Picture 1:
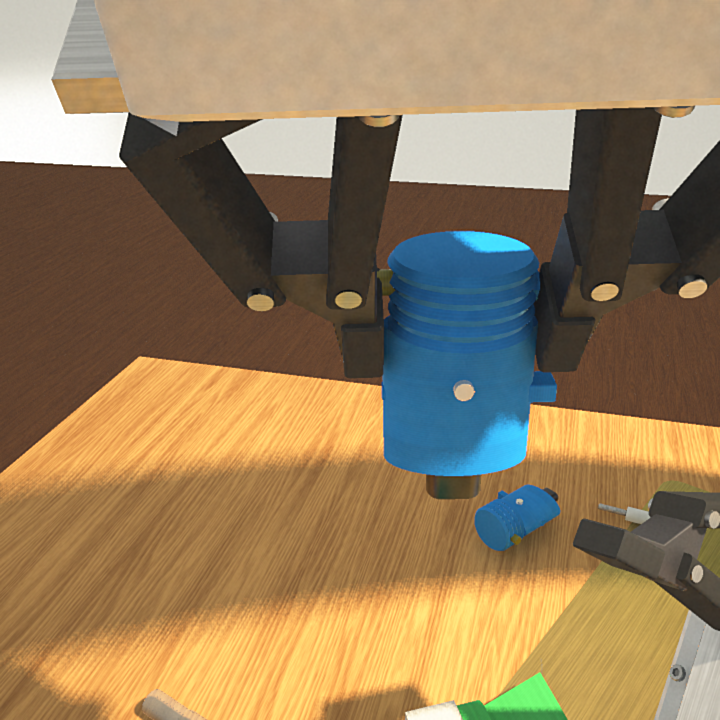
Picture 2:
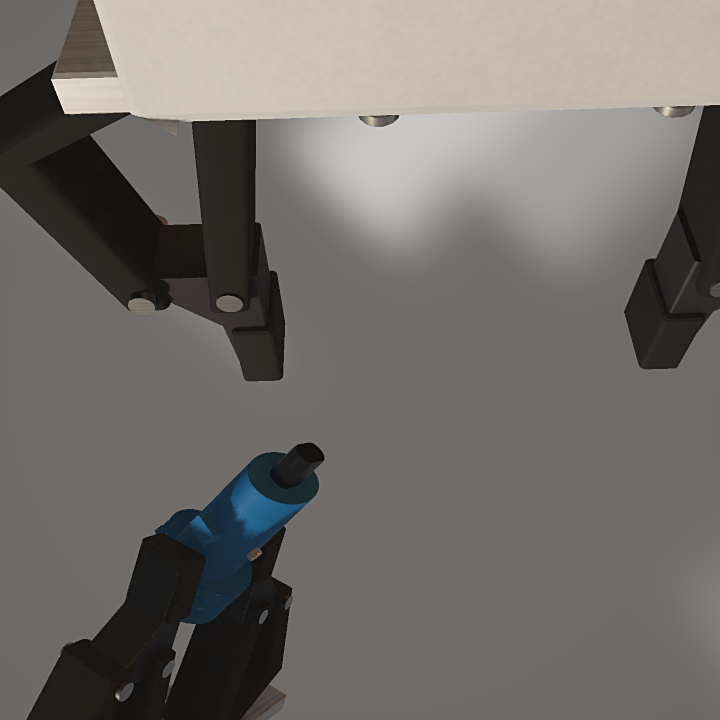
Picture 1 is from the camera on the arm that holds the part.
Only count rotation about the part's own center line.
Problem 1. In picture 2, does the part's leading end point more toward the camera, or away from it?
toward
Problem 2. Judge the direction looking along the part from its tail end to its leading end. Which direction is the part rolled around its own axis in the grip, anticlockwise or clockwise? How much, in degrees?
0°
